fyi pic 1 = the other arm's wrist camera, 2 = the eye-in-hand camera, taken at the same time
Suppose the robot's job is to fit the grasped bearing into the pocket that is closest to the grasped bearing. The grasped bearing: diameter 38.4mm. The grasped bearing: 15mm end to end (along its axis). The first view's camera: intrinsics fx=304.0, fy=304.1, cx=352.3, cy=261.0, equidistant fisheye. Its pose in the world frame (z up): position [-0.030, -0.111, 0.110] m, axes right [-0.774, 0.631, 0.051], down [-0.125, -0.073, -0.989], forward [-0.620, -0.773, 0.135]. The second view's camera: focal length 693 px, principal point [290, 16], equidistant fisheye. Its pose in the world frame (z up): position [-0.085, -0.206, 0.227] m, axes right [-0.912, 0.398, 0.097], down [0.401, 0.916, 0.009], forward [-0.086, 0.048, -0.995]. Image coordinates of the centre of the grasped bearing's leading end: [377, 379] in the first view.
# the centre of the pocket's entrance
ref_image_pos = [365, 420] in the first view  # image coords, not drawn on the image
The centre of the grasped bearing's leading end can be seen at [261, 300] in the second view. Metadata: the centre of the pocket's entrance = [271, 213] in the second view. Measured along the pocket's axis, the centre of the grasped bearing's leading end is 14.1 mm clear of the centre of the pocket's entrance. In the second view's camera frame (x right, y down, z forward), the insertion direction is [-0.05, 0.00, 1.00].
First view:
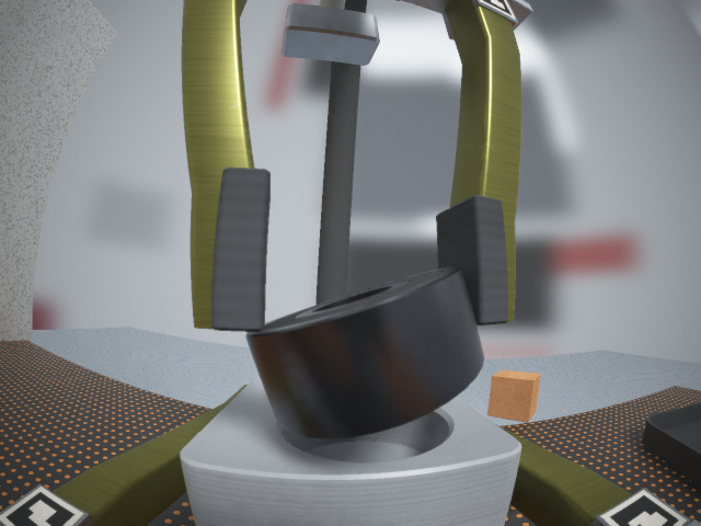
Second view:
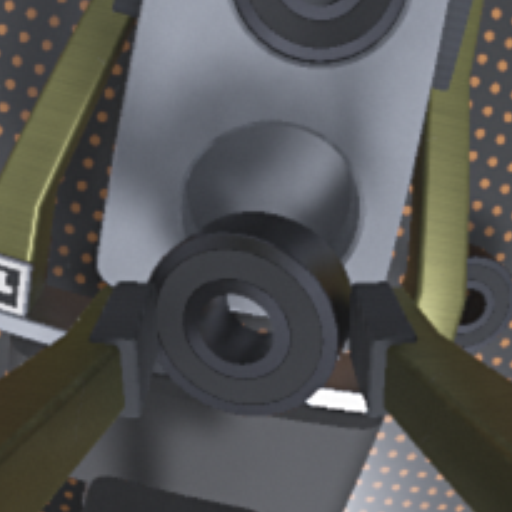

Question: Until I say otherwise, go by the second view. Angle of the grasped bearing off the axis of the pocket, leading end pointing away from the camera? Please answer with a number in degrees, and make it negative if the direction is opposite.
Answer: 1
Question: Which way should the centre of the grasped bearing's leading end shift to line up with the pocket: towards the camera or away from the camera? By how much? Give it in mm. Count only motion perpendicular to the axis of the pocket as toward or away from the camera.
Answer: Towards, 14.5 mm
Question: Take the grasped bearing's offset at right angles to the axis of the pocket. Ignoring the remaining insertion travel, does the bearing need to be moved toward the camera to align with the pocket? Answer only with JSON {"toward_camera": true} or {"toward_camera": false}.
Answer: {"toward_camera": true}
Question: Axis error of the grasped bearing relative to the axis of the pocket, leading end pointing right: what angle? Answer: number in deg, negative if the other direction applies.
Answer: 18
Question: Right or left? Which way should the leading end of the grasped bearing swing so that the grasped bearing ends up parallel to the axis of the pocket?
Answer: Left
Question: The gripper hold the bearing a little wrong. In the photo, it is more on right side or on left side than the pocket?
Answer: Left side
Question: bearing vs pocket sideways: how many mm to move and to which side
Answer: 3.2 mm, right
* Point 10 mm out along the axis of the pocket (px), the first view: [365, 380]
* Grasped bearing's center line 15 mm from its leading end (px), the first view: [352, 300]
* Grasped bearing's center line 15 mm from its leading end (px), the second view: [236, 329]
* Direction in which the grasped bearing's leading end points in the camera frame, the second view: [0.26, 0.01, 0.96]
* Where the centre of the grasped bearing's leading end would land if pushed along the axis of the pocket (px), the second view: [260, 275]
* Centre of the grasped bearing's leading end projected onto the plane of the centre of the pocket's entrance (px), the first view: [376, 448]
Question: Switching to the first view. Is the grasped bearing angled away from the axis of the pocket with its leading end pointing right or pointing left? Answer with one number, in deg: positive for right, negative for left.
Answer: 17
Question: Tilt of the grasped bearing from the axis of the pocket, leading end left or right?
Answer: Right
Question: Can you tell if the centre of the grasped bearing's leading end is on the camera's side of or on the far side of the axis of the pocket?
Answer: Camera's side
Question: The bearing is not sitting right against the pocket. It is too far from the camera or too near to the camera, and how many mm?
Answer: Too near to the camera, by 14.7 mm.
